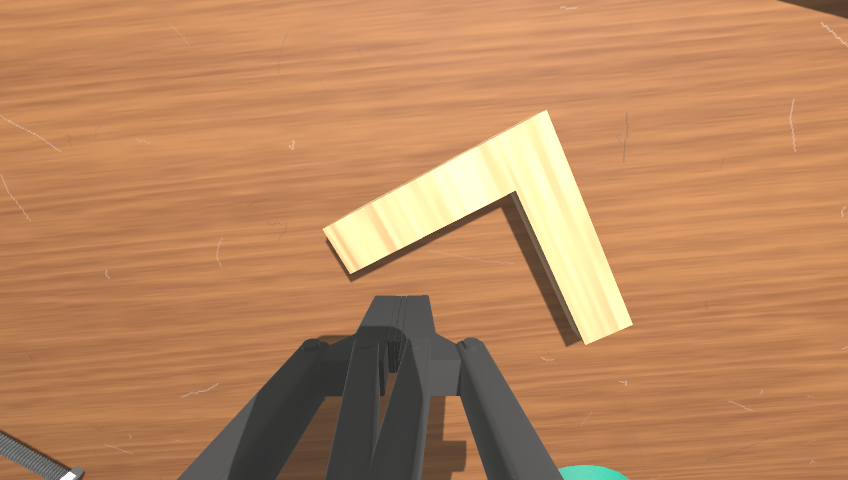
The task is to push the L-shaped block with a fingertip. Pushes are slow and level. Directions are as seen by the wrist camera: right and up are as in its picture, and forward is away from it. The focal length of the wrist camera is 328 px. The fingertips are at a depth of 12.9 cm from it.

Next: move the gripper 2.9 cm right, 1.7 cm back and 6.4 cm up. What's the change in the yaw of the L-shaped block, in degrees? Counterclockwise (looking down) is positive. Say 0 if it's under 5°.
-38

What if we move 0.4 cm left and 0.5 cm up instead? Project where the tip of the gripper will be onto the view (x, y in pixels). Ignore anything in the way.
(390, 295)
